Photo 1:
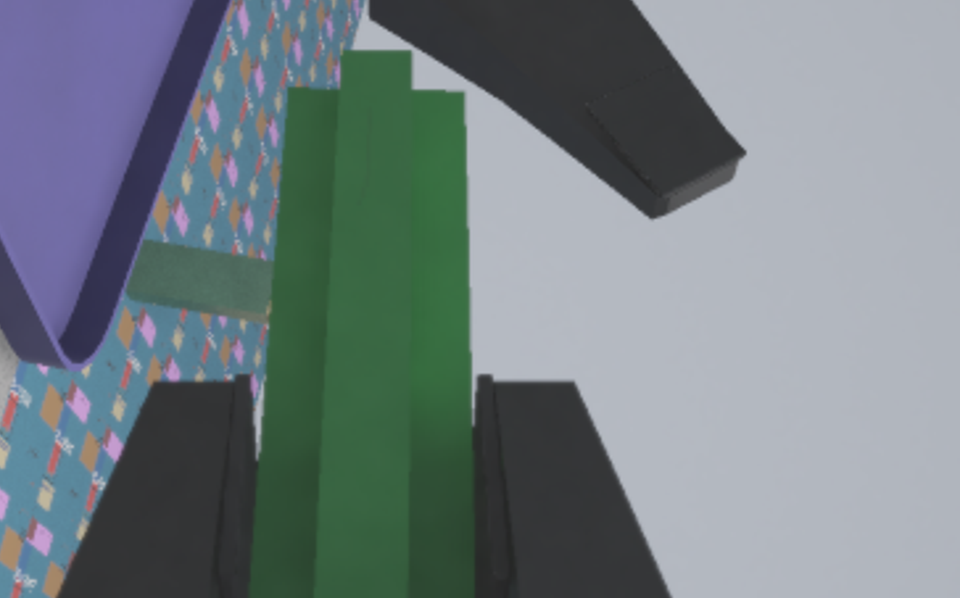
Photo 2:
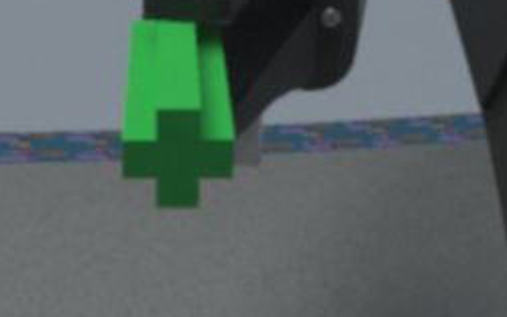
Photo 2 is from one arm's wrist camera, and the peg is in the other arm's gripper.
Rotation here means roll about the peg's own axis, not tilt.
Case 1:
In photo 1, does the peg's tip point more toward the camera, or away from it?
Away
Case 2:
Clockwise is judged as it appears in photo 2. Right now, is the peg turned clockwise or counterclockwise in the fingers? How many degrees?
0 degrees
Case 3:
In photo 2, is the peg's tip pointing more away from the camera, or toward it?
Toward
